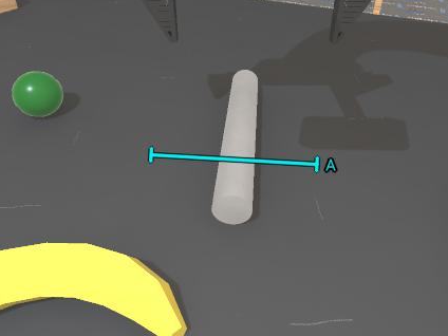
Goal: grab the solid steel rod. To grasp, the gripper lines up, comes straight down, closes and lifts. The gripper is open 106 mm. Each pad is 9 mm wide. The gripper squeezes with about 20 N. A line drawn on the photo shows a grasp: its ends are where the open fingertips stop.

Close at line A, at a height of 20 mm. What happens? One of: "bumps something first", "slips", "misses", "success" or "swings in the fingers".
slips
